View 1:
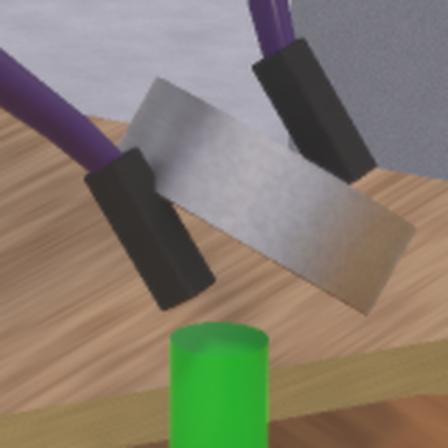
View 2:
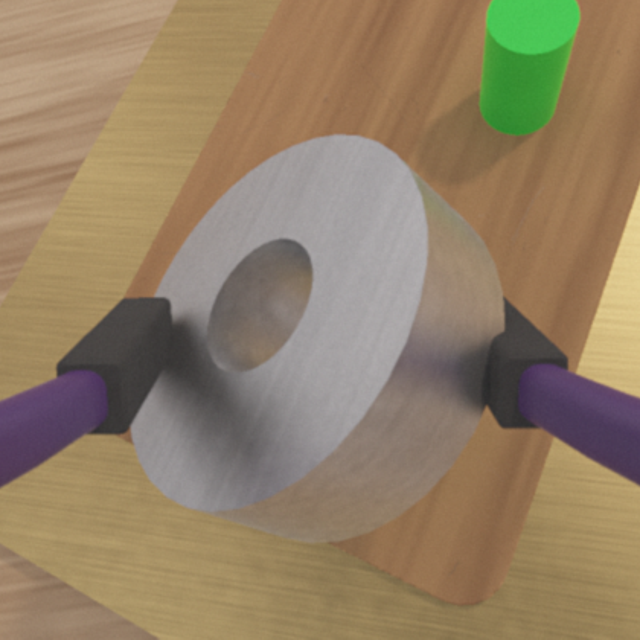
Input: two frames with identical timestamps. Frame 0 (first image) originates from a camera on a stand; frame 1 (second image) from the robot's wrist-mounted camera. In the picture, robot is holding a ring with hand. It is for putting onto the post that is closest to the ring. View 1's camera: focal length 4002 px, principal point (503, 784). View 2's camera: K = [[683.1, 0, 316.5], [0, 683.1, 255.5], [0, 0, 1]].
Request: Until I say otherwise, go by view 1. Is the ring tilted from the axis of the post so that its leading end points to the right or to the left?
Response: Left
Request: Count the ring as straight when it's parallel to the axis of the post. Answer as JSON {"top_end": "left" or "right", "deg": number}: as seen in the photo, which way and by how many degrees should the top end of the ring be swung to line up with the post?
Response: {"top_end": "left", "deg": 28.8}
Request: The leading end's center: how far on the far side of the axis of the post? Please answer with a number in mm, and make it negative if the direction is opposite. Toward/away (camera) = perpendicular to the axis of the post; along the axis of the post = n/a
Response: 4
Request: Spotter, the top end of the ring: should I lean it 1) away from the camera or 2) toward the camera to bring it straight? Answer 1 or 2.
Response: 2
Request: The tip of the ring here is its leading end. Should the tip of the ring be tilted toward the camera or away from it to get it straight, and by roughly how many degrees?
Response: Away from the camera, 18.3°
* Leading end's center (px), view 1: (237, 241)
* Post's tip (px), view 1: (219, 338)
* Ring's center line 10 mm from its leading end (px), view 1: (266, 189)
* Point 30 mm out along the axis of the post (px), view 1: (221, 168)
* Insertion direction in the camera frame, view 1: [-0.04, 0.90, 0.44]
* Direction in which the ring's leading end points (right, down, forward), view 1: [-0.50, 0.86, 0.08]
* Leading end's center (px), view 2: (341, 353)
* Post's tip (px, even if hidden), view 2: (384, 372)
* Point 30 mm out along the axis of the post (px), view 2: (363, 328)
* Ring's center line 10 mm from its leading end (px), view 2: (294, 325)
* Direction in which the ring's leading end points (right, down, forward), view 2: [0.65, 0.46, 0.61]
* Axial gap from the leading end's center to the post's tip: 16 mm
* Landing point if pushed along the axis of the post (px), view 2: (355, 373)
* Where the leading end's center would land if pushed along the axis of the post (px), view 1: (236, 331)
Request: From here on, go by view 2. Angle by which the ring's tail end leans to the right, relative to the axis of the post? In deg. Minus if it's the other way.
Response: -30.6
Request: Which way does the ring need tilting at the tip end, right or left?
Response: Left
